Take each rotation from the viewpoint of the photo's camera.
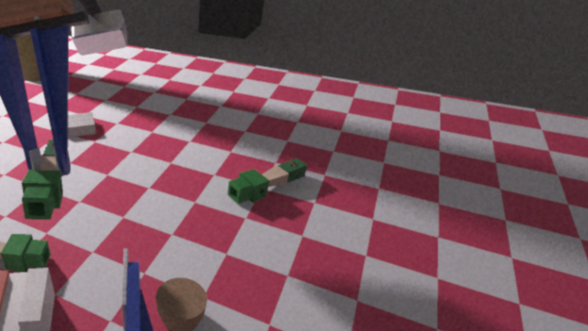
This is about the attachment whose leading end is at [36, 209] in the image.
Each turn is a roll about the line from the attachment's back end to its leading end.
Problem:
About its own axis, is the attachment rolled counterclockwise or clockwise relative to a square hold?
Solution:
Clockwise
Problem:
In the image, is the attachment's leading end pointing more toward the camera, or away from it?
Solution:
Toward
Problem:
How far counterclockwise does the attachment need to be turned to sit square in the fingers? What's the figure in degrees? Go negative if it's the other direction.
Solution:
+11.2
